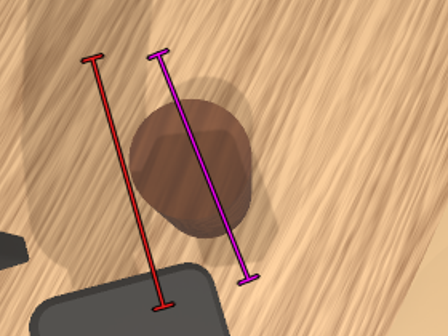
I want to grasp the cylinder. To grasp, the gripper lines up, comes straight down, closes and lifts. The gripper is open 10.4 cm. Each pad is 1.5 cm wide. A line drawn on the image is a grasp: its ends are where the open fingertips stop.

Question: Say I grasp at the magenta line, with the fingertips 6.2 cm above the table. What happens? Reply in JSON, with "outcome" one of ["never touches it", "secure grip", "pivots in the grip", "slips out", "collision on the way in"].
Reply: {"outcome": "secure grip"}
